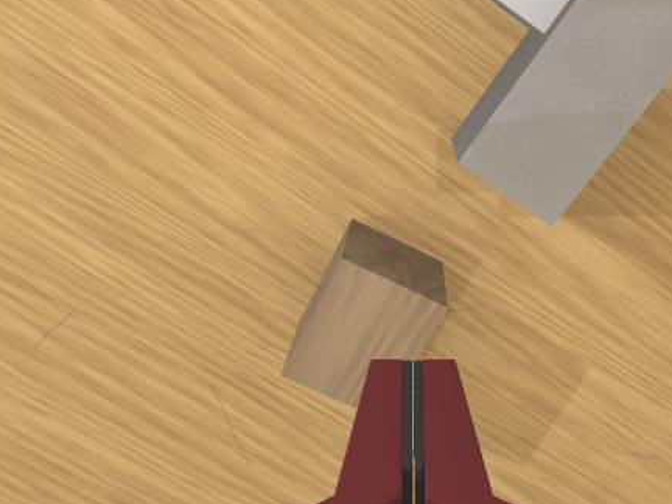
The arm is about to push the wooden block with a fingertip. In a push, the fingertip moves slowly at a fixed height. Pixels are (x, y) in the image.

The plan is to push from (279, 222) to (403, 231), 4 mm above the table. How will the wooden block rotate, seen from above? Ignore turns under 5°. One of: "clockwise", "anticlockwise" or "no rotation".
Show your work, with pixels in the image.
In the image, it goes mostly right.
The center of mass is at (366, 315). Projected to the push's height, it's at (369, 297).
The push's line passes above the center of mass.
Pushing right, above the center of mass, turns it clockwise.
Answer: clockwise
